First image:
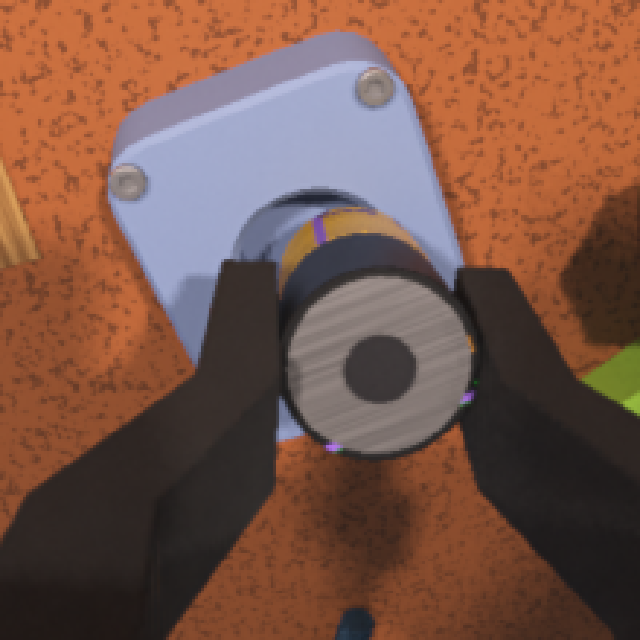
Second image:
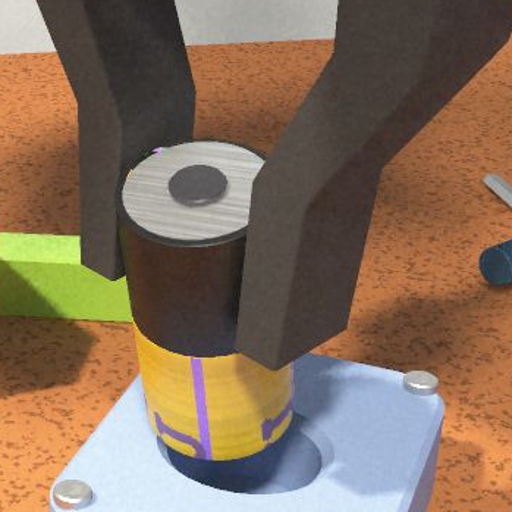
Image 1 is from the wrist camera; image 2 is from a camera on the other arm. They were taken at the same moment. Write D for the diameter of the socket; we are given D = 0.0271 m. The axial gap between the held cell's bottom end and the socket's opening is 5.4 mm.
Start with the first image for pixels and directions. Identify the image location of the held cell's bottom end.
(351, 278)
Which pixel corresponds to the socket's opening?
(314, 264)
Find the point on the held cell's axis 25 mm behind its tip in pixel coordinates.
(363, 315)
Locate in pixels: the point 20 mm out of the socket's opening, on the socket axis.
(329, 326)
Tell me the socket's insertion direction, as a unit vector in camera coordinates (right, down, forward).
[-0.08, -0.52, 0.85]
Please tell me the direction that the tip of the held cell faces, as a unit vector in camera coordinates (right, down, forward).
[0.02, -0.22, 0.98]
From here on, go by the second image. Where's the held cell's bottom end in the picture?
(219, 404)
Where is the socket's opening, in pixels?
(244, 443)
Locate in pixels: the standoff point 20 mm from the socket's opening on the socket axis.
(252, 343)
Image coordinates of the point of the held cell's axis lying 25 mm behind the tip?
(209, 304)
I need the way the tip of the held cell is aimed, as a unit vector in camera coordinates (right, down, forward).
[0.19, 0.74, 0.64]
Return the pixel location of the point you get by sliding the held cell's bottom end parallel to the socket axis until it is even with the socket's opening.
(217, 430)
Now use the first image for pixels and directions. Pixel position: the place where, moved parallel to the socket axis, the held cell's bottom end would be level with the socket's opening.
(347, 263)
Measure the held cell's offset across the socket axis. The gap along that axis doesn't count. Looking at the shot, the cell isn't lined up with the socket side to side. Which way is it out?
Right
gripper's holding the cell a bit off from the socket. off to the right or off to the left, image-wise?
to the right
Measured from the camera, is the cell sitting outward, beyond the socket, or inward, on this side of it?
Outward
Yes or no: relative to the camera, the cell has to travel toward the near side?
Yes
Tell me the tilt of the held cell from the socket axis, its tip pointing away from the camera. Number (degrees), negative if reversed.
19.5
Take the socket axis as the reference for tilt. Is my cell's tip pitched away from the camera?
Yes.
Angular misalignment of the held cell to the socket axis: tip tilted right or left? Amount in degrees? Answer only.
0.4° right
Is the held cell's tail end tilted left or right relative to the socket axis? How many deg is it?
0.4° left
